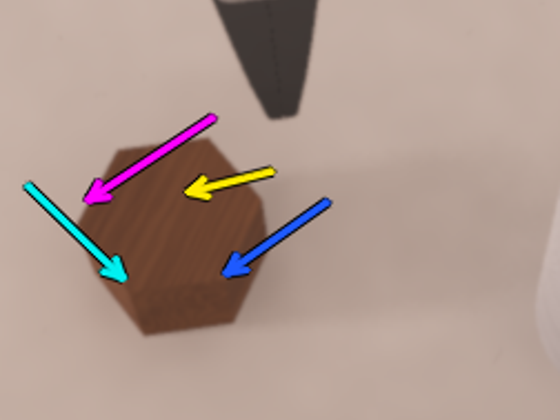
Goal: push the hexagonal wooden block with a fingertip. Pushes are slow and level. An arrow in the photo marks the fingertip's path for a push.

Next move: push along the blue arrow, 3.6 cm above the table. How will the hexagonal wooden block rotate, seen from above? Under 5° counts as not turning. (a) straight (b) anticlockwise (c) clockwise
c
